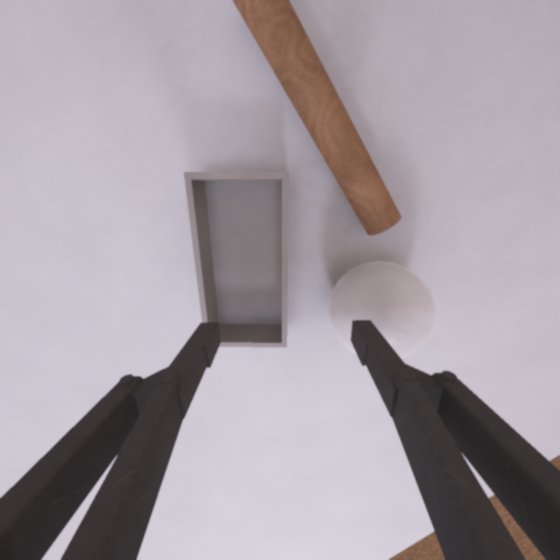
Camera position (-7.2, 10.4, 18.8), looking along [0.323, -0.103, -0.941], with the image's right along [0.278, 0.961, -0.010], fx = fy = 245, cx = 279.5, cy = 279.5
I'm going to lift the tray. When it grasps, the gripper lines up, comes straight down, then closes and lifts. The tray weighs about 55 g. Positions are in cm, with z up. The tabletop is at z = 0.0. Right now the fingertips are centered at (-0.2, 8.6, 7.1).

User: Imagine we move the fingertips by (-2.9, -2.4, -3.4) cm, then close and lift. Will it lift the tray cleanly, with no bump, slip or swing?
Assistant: No

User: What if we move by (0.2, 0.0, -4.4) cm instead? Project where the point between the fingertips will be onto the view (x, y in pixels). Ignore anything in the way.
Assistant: (285, 300)
